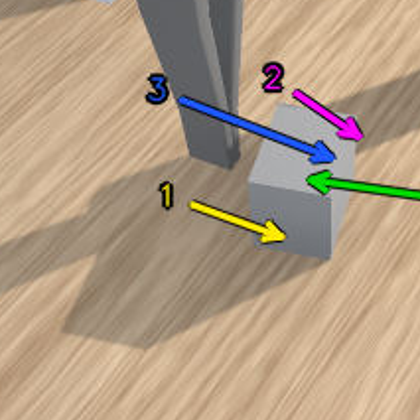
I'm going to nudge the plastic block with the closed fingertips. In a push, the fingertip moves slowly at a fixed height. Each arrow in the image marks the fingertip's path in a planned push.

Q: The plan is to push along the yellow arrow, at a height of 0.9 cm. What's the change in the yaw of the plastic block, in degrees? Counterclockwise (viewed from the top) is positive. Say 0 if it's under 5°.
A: 40
